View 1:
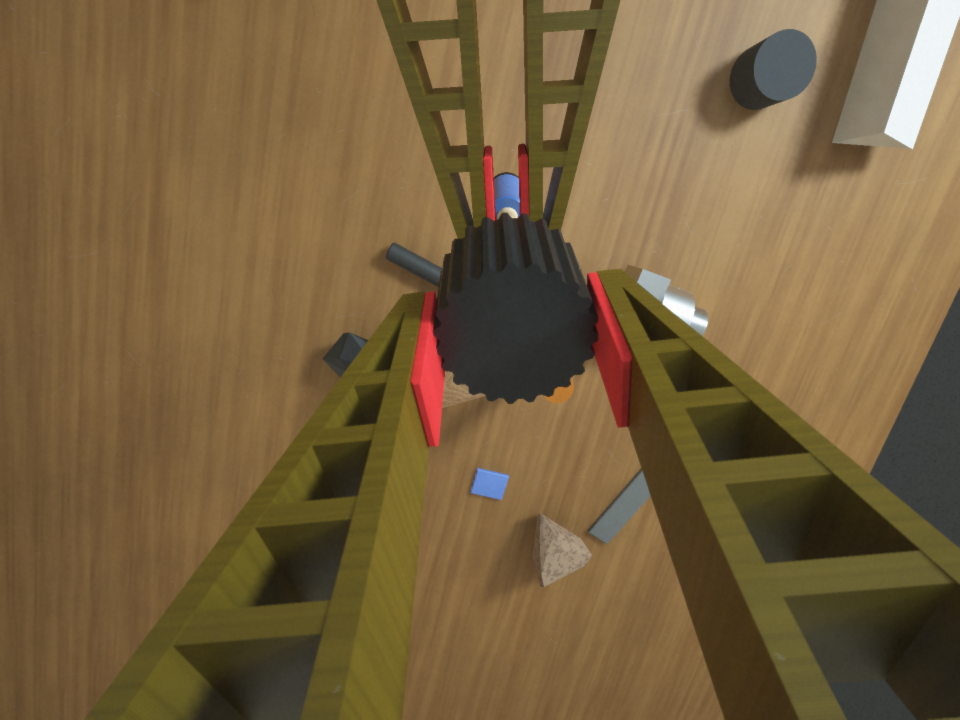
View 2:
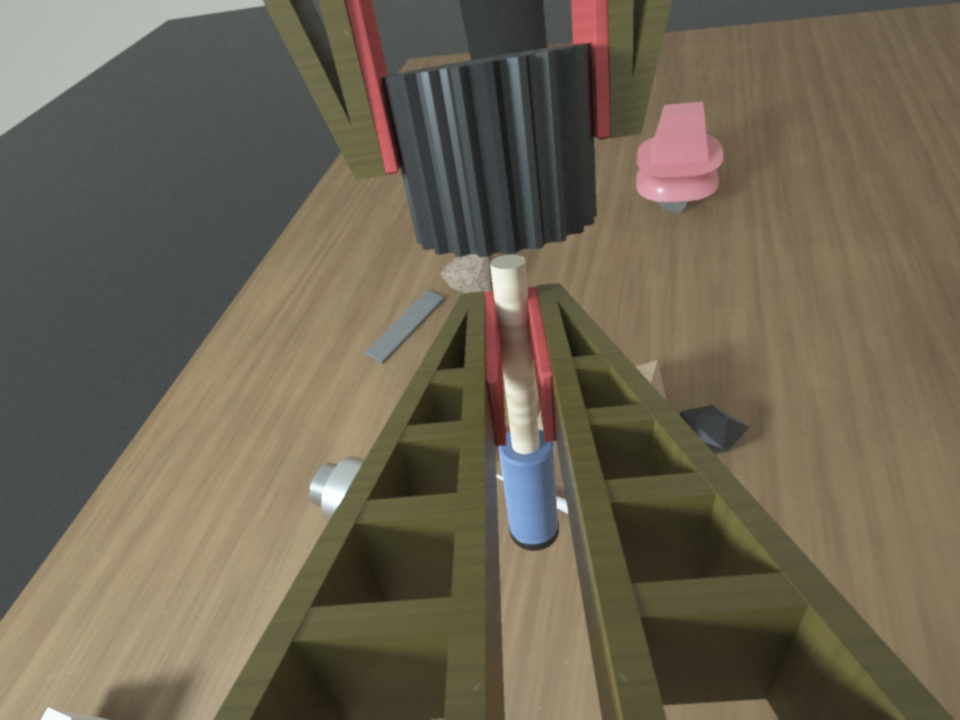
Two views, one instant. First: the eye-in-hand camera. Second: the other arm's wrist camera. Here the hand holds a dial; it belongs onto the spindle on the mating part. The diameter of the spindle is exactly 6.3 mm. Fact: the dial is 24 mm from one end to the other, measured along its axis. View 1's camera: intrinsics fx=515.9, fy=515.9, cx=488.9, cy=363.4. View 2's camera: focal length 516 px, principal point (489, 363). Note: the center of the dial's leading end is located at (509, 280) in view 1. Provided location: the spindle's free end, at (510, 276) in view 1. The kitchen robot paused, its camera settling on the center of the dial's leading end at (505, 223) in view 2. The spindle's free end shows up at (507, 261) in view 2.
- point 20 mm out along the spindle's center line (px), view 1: (512, 316)
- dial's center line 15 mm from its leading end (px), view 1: (513, 314)
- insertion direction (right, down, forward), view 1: [0.02, -0.54, 0.84]
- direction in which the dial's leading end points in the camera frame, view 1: [-0.02, -0.58, 0.81]
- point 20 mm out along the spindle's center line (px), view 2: (496, 144)
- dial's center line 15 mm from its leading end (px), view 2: (492, 127)
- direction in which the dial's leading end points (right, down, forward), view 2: [0.14, 0.84, 0.52]
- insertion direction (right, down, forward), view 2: [0.11, 0.82, 0.56]
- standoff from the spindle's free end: 7.9 mm
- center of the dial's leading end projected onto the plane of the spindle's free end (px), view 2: (509, 267)
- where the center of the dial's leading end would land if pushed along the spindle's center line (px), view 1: (509, 266)

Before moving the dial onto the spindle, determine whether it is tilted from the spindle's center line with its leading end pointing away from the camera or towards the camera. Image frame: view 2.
towards

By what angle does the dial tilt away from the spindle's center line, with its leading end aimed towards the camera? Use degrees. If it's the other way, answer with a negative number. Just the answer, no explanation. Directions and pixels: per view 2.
2.9

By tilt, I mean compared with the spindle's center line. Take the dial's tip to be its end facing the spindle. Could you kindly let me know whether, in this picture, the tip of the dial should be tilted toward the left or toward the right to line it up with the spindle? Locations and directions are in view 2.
The tip should be tilted toward the left.

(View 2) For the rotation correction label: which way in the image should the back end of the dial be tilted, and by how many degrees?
Right, 1.7°

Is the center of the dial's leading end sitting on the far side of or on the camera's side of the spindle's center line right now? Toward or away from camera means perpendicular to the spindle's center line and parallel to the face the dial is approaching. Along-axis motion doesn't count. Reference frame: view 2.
camera's side

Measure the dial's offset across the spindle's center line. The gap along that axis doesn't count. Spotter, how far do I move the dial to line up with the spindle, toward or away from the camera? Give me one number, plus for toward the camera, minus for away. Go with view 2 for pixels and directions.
-2.6 mm
